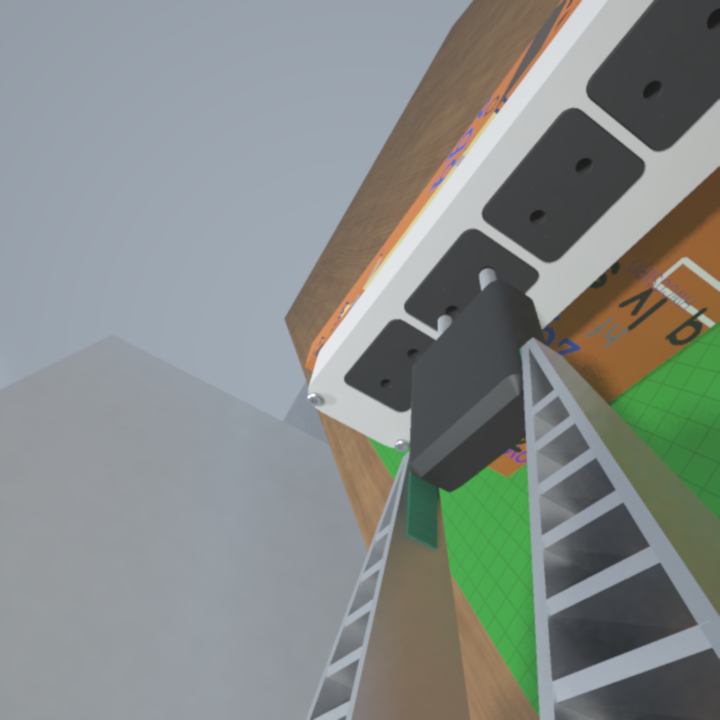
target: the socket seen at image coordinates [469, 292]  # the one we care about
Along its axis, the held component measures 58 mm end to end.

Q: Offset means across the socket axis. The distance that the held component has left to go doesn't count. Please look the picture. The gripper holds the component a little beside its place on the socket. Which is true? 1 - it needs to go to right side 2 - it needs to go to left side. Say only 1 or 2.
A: 1
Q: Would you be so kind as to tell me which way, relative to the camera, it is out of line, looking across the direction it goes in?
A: Toward the camera
